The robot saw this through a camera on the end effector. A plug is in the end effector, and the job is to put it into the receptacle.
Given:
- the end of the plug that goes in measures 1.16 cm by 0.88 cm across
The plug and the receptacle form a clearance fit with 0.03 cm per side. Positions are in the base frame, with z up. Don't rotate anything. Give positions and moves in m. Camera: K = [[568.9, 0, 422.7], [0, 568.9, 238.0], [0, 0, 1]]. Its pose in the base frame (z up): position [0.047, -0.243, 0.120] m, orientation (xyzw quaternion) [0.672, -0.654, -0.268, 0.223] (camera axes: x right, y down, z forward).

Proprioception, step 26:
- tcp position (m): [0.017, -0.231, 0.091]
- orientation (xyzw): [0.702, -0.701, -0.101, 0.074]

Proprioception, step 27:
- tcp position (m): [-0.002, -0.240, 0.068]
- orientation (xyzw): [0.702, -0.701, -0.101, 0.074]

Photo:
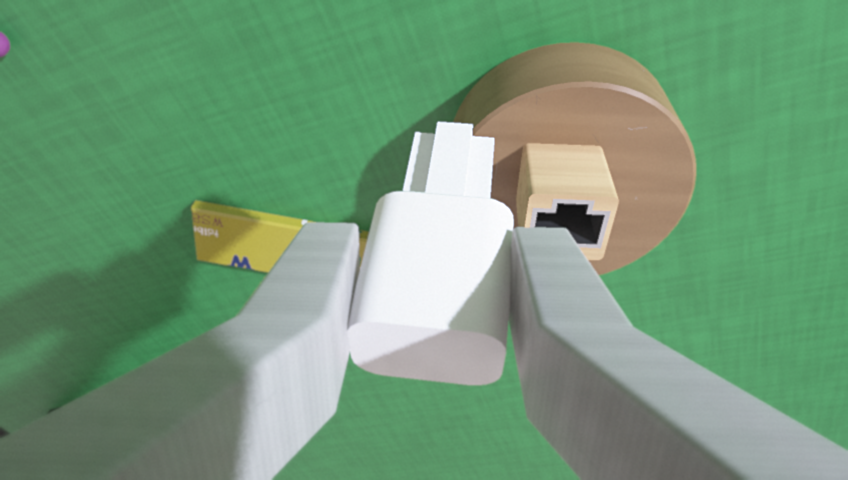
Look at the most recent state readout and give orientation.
[0.702, -0.701, -0.101, 0.074]
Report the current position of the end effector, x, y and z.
[-0.002, -0.240, 0.068]
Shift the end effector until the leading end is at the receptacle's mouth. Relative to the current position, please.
[-0.021, -0.022, -0.008]
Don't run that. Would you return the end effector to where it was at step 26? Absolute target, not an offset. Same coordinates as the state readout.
[0.017, -0.231, 0.091]
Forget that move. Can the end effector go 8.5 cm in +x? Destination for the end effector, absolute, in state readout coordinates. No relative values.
[0.083, -0.240, 0.068]
